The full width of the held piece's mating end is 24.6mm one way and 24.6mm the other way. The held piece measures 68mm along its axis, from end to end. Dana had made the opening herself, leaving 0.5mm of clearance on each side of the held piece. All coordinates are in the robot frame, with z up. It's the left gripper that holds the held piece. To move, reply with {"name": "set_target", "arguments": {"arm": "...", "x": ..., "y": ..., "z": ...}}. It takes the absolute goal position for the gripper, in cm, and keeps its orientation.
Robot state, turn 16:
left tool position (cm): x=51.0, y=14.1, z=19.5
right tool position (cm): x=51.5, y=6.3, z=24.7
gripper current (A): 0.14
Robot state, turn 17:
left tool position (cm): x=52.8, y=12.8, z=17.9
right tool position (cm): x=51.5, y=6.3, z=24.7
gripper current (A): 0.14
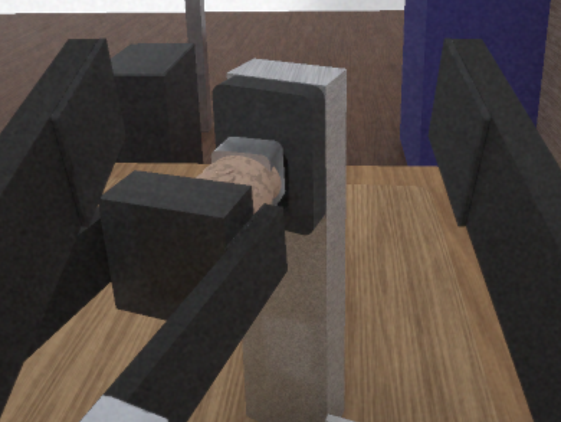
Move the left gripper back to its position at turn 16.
{"name": "set_target", "arguments": {"arm": "left", "x": 51.0, "y": 14.1, "z": 19.5}}

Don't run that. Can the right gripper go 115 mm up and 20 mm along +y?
{"name": "set_target", "arguments": {"arm": "right", "x": 51.5, "y": 8.3, "z": 36.2}}
